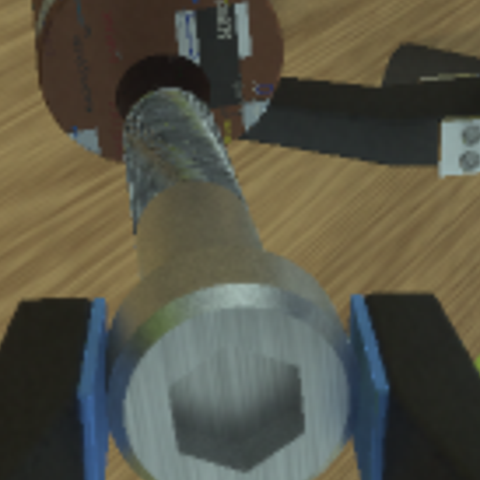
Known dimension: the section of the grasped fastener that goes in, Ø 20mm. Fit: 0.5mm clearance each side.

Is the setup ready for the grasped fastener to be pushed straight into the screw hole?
No. Swing the grasped fastener's rear end 16° farther from the camera, pivoting on its tip. Move the grasped fastener 0.9 mm right and 1.7 mm closer to the camera. Then slide it straight in.
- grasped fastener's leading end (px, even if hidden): (168, 131)
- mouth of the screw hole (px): (163, 95)
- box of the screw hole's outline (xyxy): [115, 53, 210, 136]
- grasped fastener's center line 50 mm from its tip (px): (188, 211)
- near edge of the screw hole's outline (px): (152, 55)
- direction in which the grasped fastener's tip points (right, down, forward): [-0.09, -0.49, 0.87]
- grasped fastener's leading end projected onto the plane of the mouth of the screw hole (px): (161, 103)
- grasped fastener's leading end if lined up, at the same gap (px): (170, 124)
